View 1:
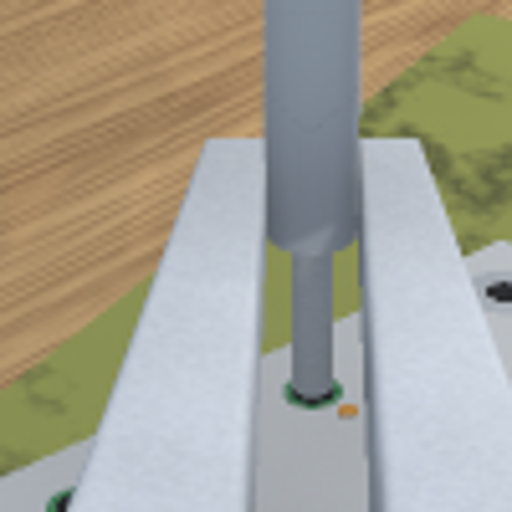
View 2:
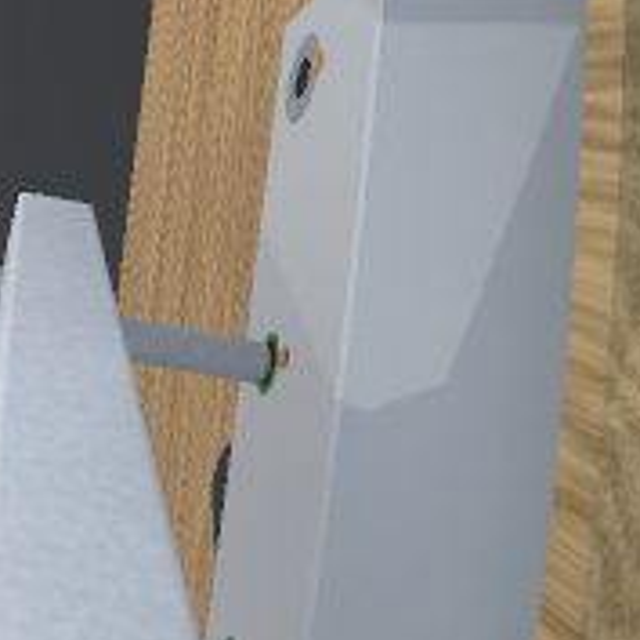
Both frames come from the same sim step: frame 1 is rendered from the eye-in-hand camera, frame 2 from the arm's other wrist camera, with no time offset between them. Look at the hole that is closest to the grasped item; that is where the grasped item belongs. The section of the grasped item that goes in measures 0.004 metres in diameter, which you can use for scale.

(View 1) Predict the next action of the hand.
It's lined up and straight, so push it straight in.

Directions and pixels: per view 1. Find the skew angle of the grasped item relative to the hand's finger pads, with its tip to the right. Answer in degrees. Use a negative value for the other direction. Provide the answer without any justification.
0

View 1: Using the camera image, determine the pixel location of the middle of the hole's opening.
[312, 392]

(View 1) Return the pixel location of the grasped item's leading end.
[312, 390]

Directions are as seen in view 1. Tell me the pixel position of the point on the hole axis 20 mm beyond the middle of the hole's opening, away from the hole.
[312, 215]

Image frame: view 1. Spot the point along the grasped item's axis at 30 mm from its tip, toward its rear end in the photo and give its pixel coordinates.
[312, 117]

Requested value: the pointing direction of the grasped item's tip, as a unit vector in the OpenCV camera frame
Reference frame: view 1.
[0.00, 0.94, 0.33]

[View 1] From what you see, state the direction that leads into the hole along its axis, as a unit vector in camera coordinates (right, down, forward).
[0.00, 0.94, 0.33]

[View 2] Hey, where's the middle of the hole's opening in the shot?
[268, 363]

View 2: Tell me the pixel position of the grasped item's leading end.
[266, 363]

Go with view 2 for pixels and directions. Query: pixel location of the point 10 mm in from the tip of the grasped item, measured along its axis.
[163, 345]

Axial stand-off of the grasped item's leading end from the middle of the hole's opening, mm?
0 mm

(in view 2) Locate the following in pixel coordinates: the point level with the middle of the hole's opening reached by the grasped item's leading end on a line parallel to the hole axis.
[267, 364]

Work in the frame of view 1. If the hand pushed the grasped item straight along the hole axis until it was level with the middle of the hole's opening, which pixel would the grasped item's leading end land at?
[312, 391]

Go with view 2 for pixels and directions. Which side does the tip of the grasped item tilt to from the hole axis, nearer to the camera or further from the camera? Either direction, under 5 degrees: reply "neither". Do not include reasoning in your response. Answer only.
neither
